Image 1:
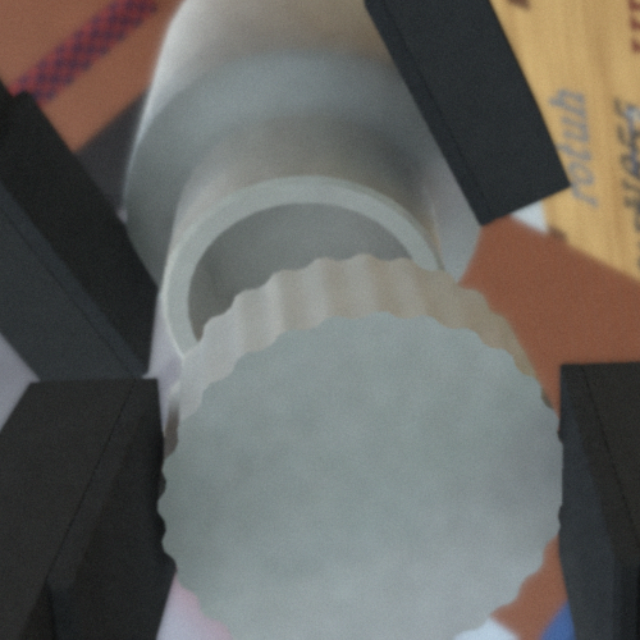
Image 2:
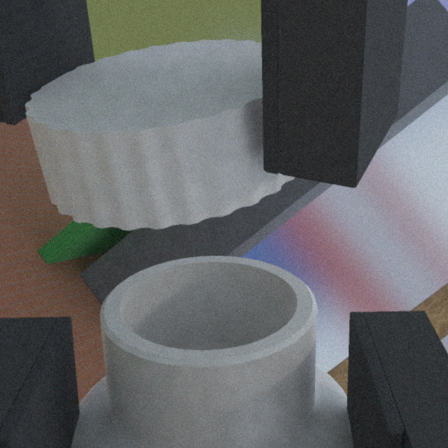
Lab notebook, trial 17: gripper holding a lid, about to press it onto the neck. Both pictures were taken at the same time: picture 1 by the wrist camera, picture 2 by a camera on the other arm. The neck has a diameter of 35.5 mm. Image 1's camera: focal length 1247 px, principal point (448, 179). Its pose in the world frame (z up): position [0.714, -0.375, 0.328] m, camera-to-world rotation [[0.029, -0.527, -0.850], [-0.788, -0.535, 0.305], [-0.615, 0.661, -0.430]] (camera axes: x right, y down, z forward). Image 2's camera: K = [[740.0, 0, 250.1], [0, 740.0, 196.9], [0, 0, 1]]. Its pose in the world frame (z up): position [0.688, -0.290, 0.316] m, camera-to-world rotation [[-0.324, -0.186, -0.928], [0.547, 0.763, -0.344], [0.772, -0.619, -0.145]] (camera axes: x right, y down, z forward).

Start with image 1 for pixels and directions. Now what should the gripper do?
Tilt the lid's tail end 4° left and 8° to the far side, pivoting on its leading end. Move the lid 5.1 mm left and 1.3 mm to the near side. Then slide it straight on.
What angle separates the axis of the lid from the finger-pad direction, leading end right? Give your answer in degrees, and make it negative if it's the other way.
-8
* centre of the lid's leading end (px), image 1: (354, 426)
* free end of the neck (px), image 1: (306, 305)
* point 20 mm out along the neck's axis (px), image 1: (306, 404)
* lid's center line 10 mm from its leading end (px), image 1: (364, 476)
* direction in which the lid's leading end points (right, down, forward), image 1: [-0.17, -0.32, 0.93]
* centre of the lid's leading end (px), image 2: (178, 165)
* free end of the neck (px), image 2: (208, 301)
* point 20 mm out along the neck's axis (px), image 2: (204, 187)
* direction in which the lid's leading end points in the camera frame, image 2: [0.13, 0.88, 0.45]
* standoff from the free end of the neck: 22.6 mm
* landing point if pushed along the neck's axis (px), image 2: (185, 291)
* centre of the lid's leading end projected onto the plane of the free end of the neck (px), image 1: (348, 312)
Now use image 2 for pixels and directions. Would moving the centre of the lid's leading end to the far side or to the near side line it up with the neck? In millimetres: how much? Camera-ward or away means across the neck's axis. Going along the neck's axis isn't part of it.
3.6 mm to the near side
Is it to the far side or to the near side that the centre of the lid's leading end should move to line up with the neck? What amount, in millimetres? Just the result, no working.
3.6 mm to the near side
